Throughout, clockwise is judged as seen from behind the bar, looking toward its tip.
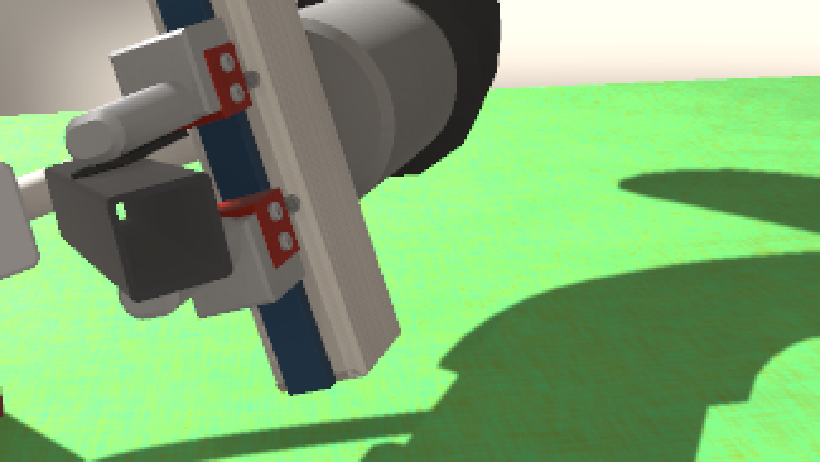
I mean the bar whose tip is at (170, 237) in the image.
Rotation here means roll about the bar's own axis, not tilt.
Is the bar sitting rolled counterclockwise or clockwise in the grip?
counterclockwise
